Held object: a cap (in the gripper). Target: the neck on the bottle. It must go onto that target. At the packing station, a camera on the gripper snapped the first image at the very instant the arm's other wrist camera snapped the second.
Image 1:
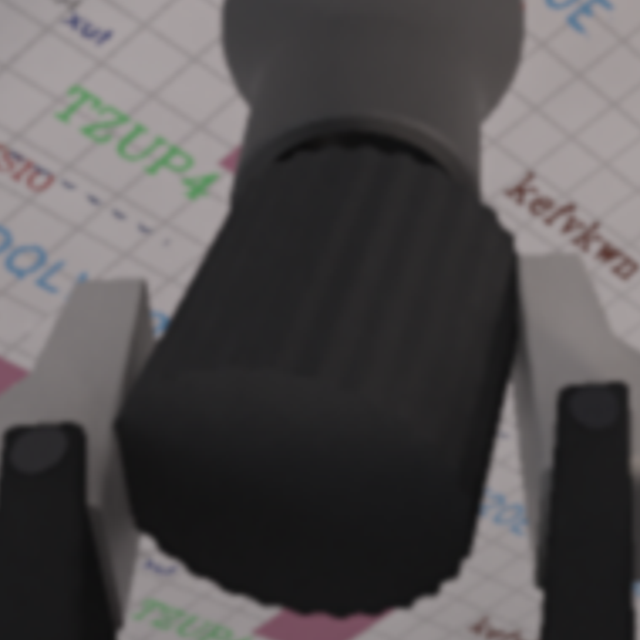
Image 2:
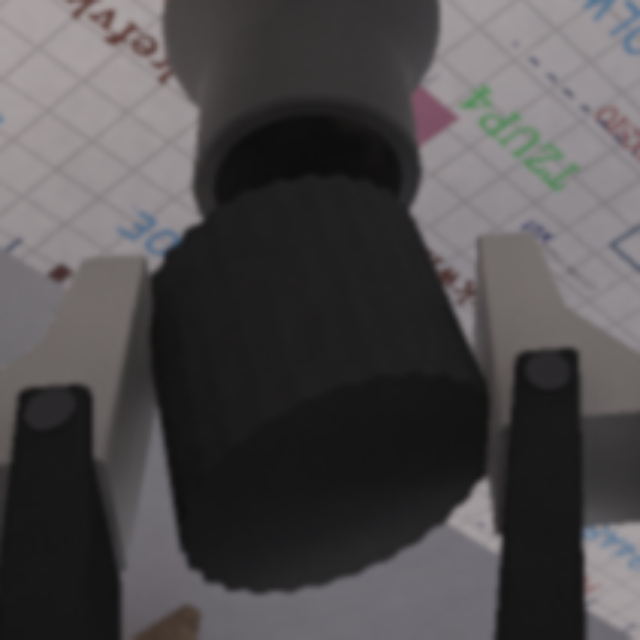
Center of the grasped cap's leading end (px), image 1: (375, 268)
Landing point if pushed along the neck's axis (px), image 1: (381, 188)
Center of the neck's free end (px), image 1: (357, 209)
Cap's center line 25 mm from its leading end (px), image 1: (303, 460)

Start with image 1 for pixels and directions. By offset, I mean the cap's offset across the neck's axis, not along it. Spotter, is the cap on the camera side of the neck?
Yes

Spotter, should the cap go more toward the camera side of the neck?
No
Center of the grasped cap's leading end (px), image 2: (288, 280)

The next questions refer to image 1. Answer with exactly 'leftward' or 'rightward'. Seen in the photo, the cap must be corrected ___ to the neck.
leftward

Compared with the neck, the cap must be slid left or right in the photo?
Left
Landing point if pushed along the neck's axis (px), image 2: (287, 206)

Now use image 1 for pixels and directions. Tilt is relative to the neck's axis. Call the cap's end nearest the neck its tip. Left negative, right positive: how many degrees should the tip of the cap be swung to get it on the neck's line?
-12°

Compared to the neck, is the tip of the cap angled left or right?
Right.
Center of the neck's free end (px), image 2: (309, 185)
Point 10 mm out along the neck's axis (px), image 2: (311, 241)
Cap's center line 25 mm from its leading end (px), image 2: (338, 452)
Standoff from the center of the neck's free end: 13 mm
